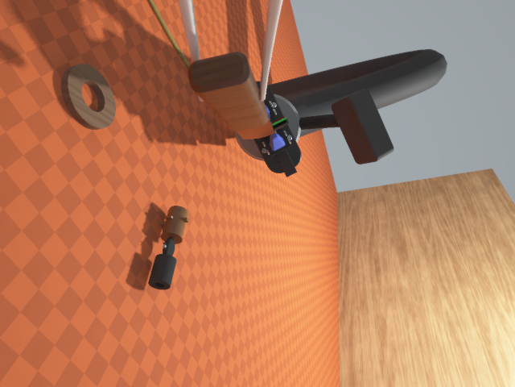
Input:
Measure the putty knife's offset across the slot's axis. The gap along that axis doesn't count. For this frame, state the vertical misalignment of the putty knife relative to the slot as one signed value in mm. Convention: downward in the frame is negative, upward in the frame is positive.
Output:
-6.6 mm
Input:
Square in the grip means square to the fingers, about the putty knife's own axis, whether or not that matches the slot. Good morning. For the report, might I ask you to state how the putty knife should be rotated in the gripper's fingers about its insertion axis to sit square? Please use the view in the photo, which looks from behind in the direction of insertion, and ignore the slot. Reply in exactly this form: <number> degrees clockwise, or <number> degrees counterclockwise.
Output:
8.7 degrees clockwise
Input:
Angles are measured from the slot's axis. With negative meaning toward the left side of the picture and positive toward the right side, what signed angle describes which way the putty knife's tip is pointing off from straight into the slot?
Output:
+6.8°
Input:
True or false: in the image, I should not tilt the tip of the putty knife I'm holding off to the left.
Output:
False
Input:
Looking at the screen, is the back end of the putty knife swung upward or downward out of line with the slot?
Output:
upward
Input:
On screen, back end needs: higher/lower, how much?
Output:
Lower, 11.9°
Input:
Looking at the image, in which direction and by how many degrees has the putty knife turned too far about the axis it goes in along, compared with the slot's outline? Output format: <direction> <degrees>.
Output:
clockwise 16.2
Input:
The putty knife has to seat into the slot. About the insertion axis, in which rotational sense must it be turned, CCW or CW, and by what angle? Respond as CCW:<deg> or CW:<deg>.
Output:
CCW:16.2
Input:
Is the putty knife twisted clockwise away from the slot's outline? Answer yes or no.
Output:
Yes
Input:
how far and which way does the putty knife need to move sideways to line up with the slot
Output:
9.4 mm right
